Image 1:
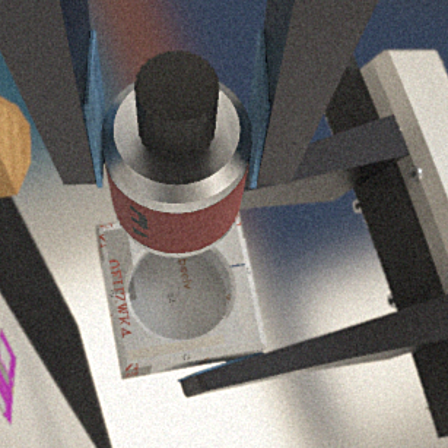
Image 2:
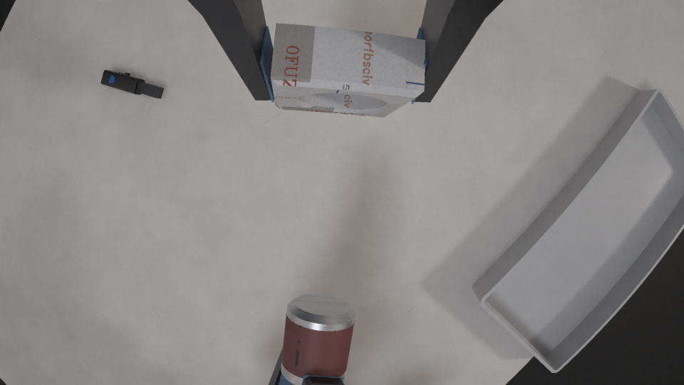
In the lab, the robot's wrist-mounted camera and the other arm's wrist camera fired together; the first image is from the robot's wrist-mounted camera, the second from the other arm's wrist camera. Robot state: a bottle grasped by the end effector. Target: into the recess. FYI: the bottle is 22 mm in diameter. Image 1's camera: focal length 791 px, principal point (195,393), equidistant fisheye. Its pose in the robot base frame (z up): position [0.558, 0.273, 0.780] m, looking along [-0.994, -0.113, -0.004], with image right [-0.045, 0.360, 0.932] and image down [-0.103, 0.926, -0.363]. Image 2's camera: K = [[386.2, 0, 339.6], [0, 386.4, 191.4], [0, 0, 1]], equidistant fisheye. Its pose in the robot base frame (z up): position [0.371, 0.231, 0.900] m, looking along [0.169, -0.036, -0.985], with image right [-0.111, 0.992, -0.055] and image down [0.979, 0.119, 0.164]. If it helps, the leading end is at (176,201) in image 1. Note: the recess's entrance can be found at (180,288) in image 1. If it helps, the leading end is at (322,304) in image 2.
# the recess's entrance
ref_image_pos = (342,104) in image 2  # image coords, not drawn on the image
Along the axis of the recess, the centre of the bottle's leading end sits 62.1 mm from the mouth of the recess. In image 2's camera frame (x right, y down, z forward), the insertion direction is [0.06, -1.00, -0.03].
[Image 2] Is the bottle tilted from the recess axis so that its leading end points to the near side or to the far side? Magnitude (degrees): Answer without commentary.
4 degrees to the near side

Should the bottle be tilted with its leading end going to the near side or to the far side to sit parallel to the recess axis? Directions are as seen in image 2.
Far side

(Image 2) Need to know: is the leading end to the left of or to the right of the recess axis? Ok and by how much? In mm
2.6 mm left

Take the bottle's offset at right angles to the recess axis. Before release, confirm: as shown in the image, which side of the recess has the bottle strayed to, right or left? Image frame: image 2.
Left

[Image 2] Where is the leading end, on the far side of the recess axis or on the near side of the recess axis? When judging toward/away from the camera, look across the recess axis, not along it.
Far side

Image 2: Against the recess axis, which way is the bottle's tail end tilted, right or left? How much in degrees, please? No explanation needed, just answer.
4 degrees left

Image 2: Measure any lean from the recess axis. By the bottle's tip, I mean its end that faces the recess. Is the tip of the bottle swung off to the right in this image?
Yes.
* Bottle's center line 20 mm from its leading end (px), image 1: (176,151)
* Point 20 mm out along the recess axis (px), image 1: (188,267)
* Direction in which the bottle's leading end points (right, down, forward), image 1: [-0.02, 0.15, 0.99]
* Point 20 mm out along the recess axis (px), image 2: (338,171)
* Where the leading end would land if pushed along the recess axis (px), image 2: (333,107)
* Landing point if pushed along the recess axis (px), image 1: (156,284)

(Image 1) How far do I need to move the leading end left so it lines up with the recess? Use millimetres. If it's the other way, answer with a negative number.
-6.2

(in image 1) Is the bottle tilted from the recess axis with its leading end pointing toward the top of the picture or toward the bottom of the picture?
Down

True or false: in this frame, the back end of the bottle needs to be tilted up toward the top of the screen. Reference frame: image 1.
False
